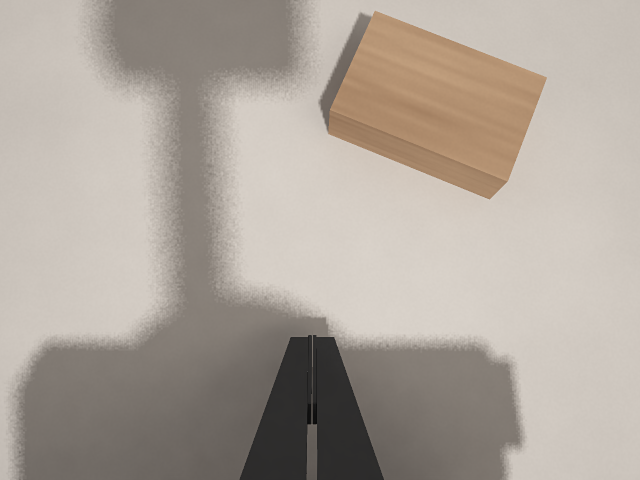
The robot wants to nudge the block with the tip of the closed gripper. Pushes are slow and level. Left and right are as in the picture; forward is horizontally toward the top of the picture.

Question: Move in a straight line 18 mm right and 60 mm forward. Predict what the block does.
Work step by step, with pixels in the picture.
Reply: The push goes from (312, 345) to (383, 111).
In the picture, it goes mostly up.
The center of mass is at (433, 106).
The push's line passes left of the center of mass.
Pushing up, left of the center of mass, turns it clockwise.
Answer: It slides, and turns clockwise by about 20° (seen from above).
